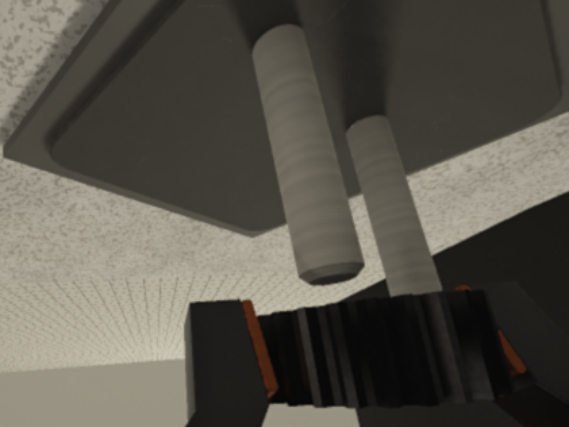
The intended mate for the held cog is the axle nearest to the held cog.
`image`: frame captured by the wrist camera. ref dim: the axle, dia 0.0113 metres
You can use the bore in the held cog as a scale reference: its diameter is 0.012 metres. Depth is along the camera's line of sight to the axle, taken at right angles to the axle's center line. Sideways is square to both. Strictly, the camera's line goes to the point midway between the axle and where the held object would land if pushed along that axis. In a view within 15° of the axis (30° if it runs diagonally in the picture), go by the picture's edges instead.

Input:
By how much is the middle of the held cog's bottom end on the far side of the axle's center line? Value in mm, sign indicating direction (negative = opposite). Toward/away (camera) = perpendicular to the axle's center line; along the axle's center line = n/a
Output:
-1.7
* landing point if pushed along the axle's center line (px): (340, 276)
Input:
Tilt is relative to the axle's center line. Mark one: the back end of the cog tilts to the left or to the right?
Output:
left
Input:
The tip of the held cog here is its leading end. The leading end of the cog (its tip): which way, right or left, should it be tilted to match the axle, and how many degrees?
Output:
Left, 1.7°
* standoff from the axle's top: 6.1 mm
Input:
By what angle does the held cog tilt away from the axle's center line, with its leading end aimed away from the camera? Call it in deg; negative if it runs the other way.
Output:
-4.6
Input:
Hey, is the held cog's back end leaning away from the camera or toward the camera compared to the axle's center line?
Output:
away
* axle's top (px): (332, 279)
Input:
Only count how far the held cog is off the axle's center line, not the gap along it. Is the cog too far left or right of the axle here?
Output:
right
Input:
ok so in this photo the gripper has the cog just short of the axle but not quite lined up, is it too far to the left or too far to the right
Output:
too far to the right
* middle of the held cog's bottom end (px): (348, 309)
